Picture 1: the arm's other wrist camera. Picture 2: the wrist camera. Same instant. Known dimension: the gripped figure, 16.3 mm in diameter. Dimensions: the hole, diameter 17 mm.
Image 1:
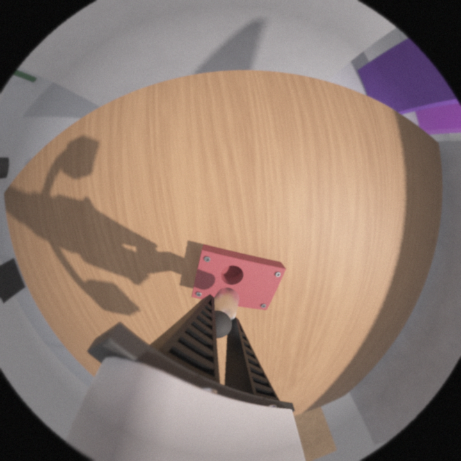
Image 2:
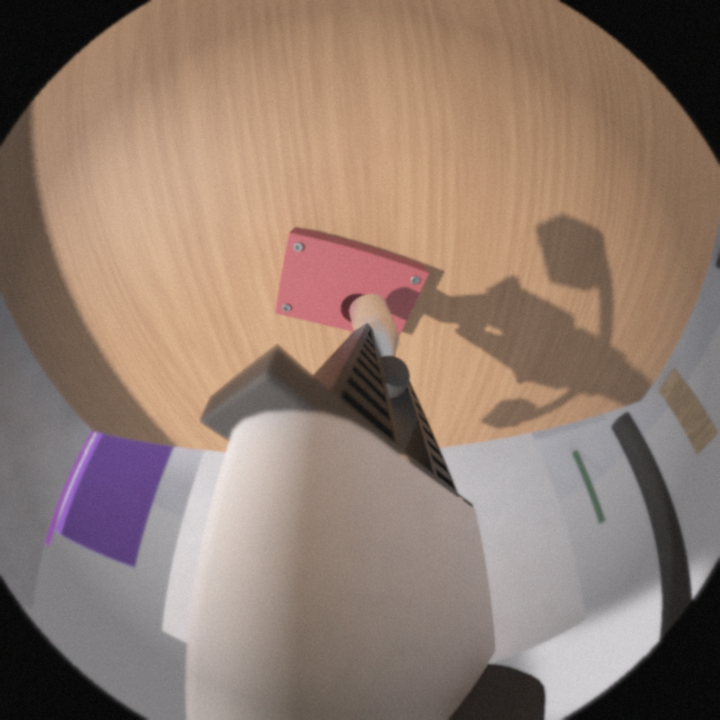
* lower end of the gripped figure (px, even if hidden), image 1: (227, 298)
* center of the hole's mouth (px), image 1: (232, 275)
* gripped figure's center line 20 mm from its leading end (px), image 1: (222, 311)
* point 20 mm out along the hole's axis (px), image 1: (234, 290)
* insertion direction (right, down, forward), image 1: [-0.03, -0.25, 0.97]
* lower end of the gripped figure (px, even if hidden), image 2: (368, 308)
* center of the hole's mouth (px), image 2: (357, 308)
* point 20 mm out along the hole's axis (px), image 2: (357, 331)
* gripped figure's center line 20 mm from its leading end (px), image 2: (379, 344)
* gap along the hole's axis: 15.8 mm
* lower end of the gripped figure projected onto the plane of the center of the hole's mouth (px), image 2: (366, 292)
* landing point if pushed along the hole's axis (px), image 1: (226, 285)
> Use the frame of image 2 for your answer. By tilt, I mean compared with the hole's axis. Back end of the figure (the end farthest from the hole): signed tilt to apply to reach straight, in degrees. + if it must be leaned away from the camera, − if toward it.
-15.0°
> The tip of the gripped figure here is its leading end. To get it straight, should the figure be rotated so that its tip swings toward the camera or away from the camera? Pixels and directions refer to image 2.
Away from the camera
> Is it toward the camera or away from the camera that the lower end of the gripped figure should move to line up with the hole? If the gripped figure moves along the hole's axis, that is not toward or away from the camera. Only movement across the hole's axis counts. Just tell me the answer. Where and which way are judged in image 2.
away
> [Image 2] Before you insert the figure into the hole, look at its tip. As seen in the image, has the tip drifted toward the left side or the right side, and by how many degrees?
The left side, 8.9 degrees
